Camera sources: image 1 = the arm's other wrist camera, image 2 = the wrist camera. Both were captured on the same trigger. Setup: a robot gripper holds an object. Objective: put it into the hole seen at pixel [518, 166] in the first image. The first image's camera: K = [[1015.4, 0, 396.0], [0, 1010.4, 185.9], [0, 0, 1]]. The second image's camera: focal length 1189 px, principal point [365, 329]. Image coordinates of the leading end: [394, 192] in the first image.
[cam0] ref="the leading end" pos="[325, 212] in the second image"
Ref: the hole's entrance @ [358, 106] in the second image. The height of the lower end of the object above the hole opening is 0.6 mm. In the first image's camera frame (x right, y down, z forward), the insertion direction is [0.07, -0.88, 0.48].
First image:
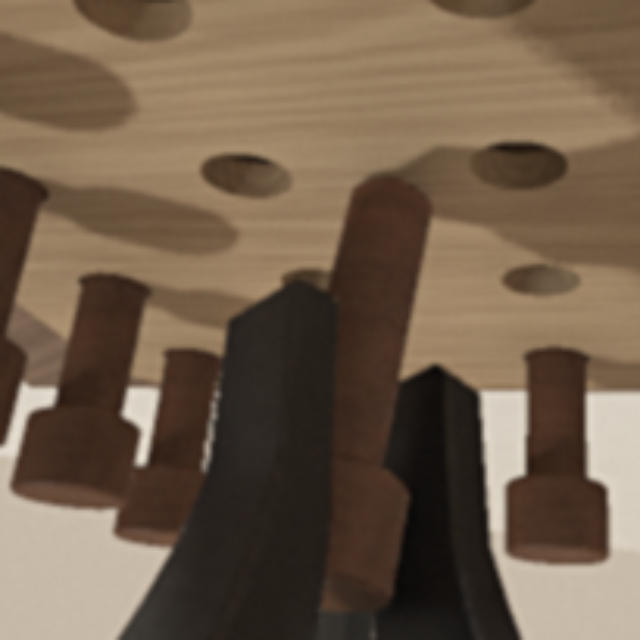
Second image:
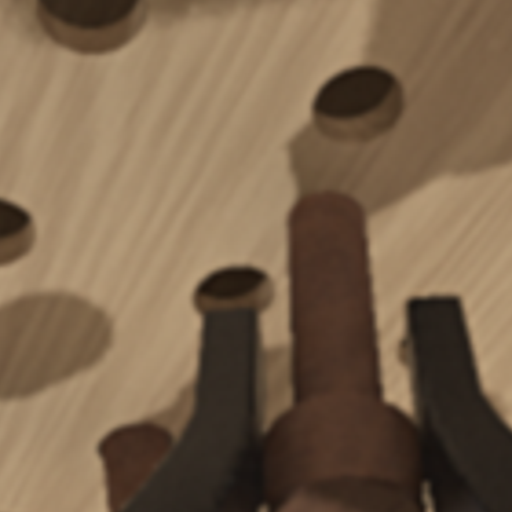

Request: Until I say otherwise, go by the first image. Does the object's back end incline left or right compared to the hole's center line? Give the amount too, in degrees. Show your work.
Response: Leading end at [394, 192]
20 mm back along its center line: [356, 358]
If it were straight, that would be at [379, 368]
The difference has a component of 22.2 px left
At about 10.1 px/mm, that's 22.2 / 10.1 = 2.2 mm
Its back end leans asin(2.2 / 20) = 6° that way, so its leading end points right
=> 6° left
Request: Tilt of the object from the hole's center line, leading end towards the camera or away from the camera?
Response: away
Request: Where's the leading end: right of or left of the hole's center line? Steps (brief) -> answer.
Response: Leading end at [394, 192], hole at [518, 166]
Gap along the axis ≈ 0.6 mm
Pushed straight in, it lands at [394, 187]
Its miss has a component of 122.4 px left
Scale that way ≈ 9.43 px/mm
Offset = 122.4 / 9.43 = 13.0 mm
=> left
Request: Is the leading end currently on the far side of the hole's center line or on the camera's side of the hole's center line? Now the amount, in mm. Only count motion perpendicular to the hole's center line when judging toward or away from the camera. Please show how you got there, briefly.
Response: The first image: leading end at [394, 192], hole at [518, 166]
The second image: leading end at [325, 212], hole at [358, 106]
Let g be the gap along the axis, d the offset away from the first image's camera, and s the offset to the right in the first image
s ≈ -13.0 mm
In the first image it looks 3.1 mm out along the axis: 0.87 g + 0.5 d + 0.04 s = 3.1
In the second image it looks -7.6 mm across the axis (right is positive): 0.54 d + 0.84 s = -7.6
Solving: g = 0.6 mm, d = 6.1 mm
=> 6.1 mm to the far side
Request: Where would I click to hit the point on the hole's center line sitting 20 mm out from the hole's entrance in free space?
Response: [515, 350]
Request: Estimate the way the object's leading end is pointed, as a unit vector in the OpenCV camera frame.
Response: [0.18, -0.81, 0.56]
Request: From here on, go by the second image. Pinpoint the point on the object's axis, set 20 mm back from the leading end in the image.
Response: [334, 344]
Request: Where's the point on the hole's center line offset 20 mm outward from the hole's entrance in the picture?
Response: [403, 230]
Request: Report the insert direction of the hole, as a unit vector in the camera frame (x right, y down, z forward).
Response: [-0.22, -0.72, 0.66]
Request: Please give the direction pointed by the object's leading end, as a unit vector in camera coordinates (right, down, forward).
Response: [-0.07, -0.74, 0.67]
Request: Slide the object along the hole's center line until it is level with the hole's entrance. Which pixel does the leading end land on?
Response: [324, 209]
